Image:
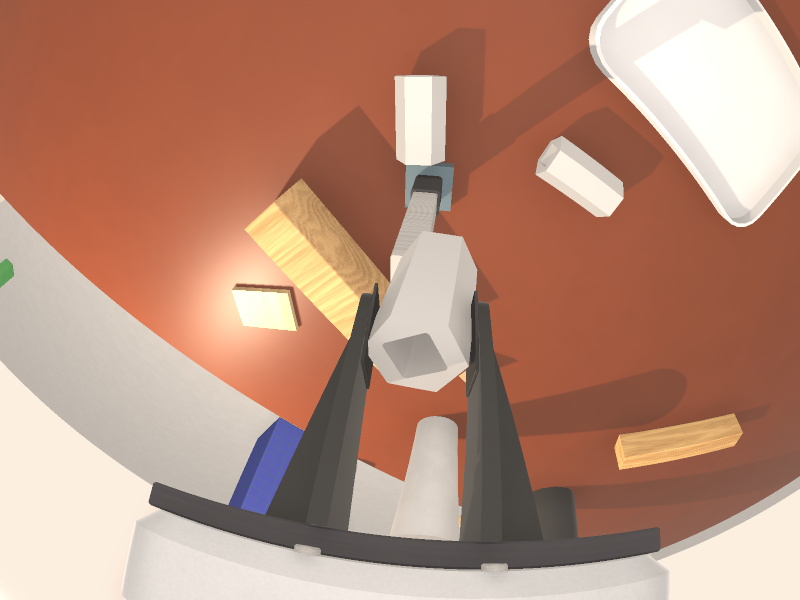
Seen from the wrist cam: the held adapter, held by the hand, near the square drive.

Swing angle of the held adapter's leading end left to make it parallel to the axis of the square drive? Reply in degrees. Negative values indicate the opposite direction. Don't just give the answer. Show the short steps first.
Leading end at (439, 263)
30 mm back along its center line: (426, 314)
If it were straight, that would be at (432, 315)
The difference has a component of 6.4 px left
At about 3.47 px/mm, that's 6.4 / 3.47 = 1.8 mm
Its tail end leans asin(1.8 / 30) = 3° that way, so its leading end points right
So: 3
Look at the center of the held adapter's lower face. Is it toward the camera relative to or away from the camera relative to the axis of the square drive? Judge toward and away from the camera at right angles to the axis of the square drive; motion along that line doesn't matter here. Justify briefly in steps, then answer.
Leading end at (439, 263), square drive at (407, 271)
Gap along the axis ≈ 1.3 mm
Pushed straight on, it lands at (439, 261)
Its miss has a component of 15.8 px toward the camera
Scale that way ≈ 2.37 px/mm
Offset = 15.8 / 2.37 = 6.7 mm
So: Toward
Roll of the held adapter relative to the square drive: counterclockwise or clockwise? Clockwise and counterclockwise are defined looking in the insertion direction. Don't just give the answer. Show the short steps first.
Across its leading end, its midline runs from (409, 273) to (470, 253)
Matched to the square drive, that would run from (406, 259) to (472, 267)
So it's rolled about 28° counterclockwise
So: Counterclockwise
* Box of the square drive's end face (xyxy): [390, 254, 425, 287]
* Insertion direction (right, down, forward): [0.15, -0.58, 0.80]
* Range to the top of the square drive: 13.8 cm
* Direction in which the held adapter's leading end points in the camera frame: [0.21, -0.57, 0.79]
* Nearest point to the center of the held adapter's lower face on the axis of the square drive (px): (407, 273)
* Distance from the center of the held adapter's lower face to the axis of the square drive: 12.5 mm
